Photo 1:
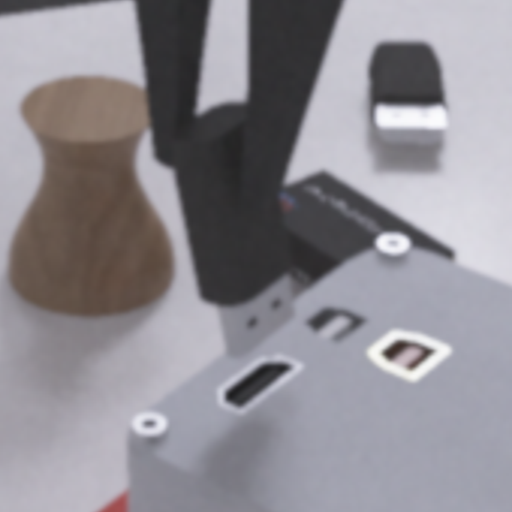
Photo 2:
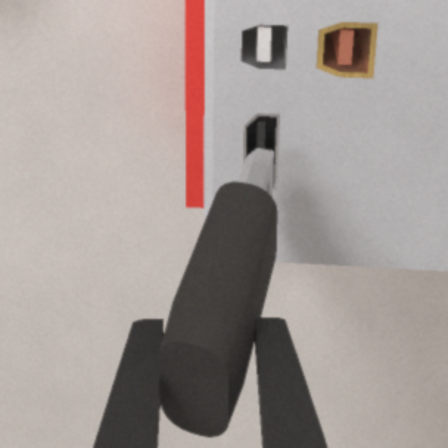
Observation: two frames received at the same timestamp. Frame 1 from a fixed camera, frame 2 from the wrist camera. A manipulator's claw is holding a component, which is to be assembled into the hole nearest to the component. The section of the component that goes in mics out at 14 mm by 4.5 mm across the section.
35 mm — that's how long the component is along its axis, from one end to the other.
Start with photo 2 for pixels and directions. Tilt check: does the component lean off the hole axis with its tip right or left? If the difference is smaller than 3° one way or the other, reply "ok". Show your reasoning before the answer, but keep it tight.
Tip at (259, 183)
30 mm back along its center line: (205, 351)
If it were straight, that would be at (261, 356)
The difference has a component of 55.9 px left
At about 8.16 px/mm, that's 55.9 / 8.16 = 6.9 mm
Its rear end leans asin(6.9 / 30) = 13° that way, so its tip points right
Answer: right
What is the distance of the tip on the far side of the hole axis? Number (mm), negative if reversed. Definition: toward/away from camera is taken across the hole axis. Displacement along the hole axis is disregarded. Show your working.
Photo 2: tip at (259, 183), hole at (260, 152)
Photo 1: tip at (257, 336), hole at (255, 382)
Let g be the gap along the axis, d the offset away from photo 2's camera, and s the offset to the right in photo 2
s ≈ -0.2 mm
In photo 2 it looks 4.8 mm out along the axis: 0.61 g + 0.79 d = 4.8
In photo 1 it looks 6.9 mm out along the axis: 0.82 g - 0.48 d - 0.32 s = 6.9
Solving: g = 8.2 mm, d = -0.2 mm
Answer: -0.2
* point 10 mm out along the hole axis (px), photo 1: (257, 327)
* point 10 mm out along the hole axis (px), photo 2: (261, 192)
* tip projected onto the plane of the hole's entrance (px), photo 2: (259, 150)
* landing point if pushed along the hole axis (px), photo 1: (255, 380)
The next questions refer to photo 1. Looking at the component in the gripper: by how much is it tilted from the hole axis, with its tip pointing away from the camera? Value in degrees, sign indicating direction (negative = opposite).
-7
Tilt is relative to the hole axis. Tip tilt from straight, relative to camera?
7° toward the camera.
